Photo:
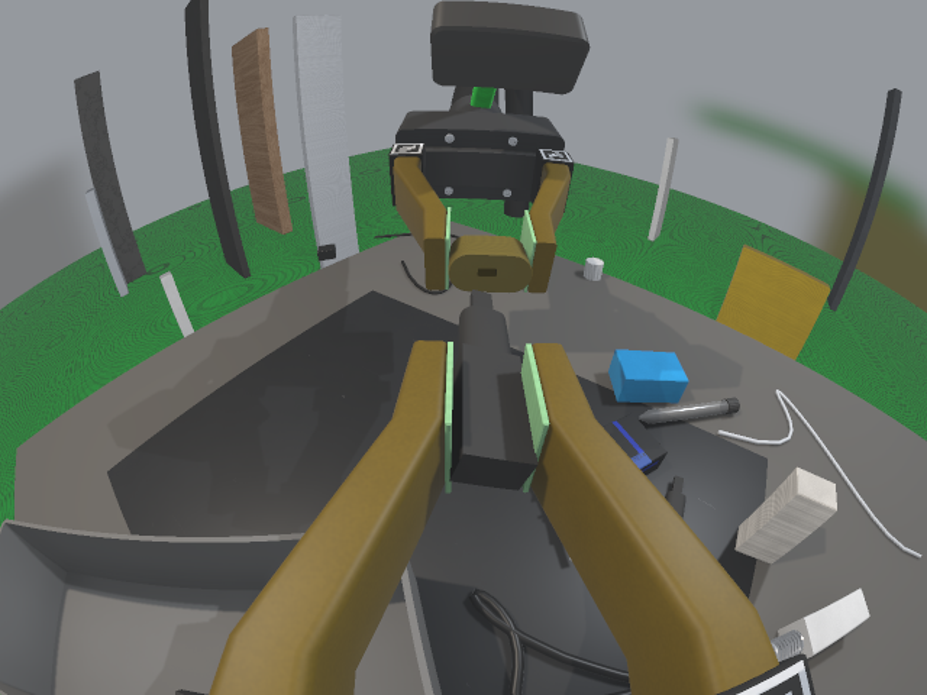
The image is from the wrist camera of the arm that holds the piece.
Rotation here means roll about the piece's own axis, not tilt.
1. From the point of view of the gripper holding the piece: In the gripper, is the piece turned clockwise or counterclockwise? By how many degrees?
clockwise, 14 deg
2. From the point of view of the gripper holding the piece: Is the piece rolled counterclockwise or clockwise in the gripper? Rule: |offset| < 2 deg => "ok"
clockwise
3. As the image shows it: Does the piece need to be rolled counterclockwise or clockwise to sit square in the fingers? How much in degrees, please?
counterclockwise, 14 deg
